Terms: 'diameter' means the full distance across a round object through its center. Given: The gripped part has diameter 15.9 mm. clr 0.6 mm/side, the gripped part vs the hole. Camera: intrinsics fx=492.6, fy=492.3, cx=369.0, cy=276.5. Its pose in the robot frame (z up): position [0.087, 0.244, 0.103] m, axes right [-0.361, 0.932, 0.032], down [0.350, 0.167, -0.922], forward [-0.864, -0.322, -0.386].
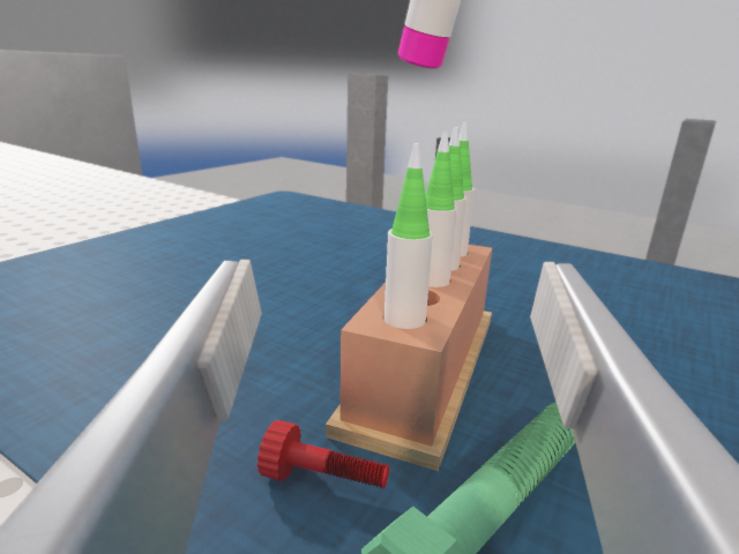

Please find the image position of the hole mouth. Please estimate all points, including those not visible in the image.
(419, 297)
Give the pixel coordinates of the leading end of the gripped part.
(419, 62)
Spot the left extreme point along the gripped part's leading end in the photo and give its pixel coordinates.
(400, 57)
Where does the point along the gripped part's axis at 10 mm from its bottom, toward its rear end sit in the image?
(427, 31)
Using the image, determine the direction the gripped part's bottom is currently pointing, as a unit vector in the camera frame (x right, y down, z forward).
[-0.21, 0.79, 0.57]
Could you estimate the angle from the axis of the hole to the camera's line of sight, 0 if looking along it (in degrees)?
65.3
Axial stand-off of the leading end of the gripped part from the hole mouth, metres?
0.0900 m
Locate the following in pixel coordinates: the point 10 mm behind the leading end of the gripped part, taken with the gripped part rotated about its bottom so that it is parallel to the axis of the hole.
(421, 30)
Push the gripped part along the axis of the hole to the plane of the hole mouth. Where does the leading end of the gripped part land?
(404, 295)
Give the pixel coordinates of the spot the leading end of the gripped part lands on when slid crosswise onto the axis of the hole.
(438, 62)
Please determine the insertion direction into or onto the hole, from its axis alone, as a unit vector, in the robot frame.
[0.00, 0.00, -1.00]
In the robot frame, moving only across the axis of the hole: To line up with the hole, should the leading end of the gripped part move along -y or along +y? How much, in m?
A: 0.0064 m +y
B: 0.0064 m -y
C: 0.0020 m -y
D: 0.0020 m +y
A
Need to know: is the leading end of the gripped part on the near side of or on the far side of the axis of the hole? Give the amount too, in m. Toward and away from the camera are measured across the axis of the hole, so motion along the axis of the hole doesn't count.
0.0002 m to the far side
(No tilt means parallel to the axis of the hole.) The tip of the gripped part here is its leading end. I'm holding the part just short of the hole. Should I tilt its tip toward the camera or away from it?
Toward the camera.
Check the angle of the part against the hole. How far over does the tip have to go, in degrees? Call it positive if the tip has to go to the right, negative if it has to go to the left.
+11.8°
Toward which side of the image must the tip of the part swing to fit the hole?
Right
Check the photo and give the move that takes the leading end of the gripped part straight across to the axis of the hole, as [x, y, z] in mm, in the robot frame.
[-1.5, 6.4, 0.0]
